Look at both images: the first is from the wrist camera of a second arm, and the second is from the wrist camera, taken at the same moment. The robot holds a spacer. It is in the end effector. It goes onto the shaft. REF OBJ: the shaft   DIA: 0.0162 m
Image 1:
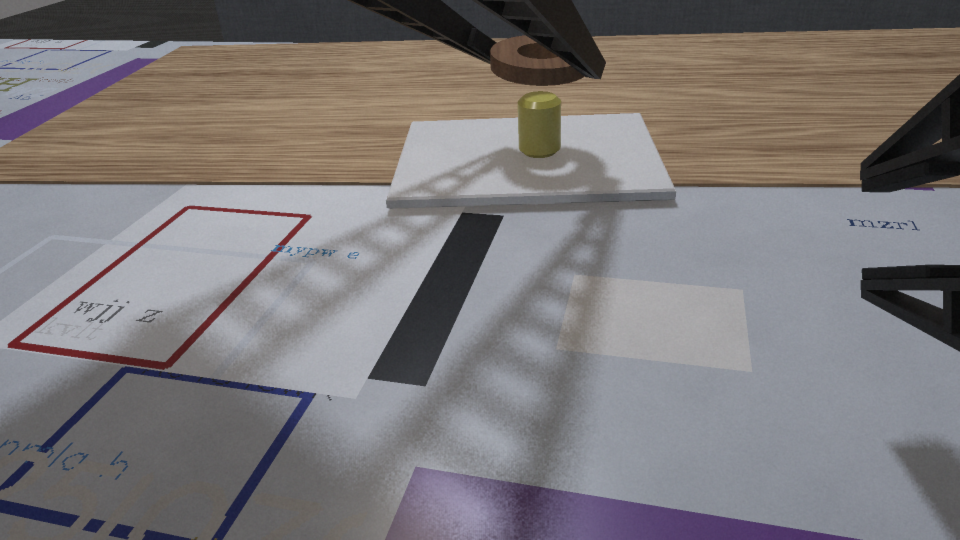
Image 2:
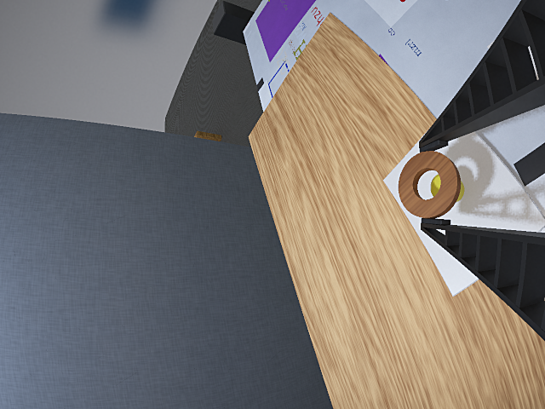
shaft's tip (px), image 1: (539, 96)
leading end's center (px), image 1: (540, 67)
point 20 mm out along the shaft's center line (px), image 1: (538, 41)
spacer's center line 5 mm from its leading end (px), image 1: (540, 53)
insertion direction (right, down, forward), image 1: [0.05, 0.84, 0.54]
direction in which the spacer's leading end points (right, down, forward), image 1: [0.01, 0.81, 0.59]
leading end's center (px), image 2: (430, 185)
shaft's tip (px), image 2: (440, 186)
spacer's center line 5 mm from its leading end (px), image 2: (427, 184)
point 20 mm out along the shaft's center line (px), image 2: (425, 181)
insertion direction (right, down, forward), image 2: [0.83, 0.08, 0.55]
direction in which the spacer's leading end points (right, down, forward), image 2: [0.81, 0.15, 0.56]
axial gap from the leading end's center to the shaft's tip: 10.2 mm
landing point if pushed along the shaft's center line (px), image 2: (438, 187)
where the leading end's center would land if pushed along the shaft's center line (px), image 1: (540, 94)

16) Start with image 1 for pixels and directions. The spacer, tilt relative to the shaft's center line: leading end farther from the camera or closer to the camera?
farther

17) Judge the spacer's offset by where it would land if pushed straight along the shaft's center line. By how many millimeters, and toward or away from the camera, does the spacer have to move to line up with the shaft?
1.9 mm toward the camera.
